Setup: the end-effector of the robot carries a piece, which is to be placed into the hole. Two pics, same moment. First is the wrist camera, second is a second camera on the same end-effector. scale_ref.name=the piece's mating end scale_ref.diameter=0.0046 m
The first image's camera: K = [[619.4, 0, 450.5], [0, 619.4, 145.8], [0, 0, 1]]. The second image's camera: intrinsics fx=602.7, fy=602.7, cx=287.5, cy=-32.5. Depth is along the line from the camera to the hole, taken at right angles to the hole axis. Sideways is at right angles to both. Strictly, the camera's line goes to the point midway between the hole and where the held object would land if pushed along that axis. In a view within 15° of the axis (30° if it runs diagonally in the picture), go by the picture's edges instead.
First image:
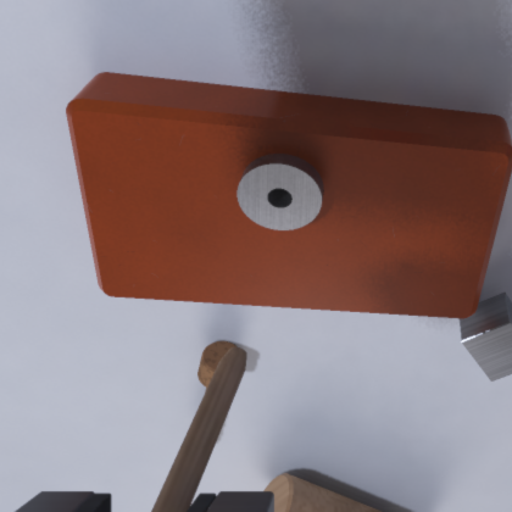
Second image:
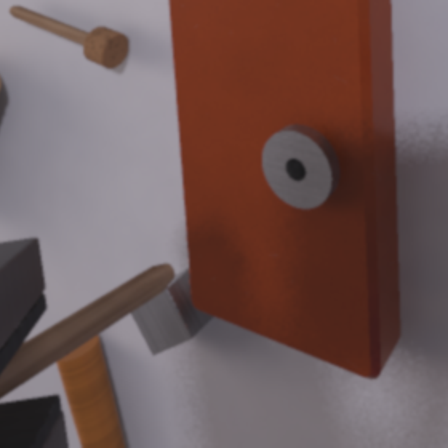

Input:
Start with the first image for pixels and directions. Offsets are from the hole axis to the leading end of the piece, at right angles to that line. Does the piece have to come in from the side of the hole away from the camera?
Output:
Yes
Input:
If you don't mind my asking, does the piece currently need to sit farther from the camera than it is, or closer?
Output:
closer
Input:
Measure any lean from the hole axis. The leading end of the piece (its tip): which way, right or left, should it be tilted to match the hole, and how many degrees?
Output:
Left, 7°
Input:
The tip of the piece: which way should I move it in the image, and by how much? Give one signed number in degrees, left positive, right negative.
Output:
7°
